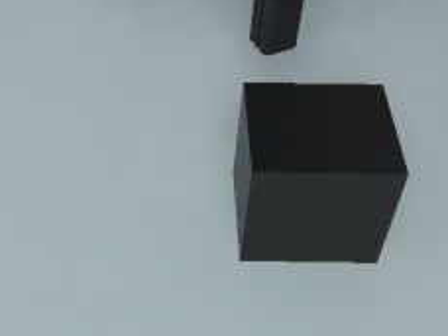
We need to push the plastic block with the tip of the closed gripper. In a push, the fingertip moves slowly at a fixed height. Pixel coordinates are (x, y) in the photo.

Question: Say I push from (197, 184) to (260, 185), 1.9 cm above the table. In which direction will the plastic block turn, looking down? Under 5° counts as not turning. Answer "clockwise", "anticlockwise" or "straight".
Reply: straight
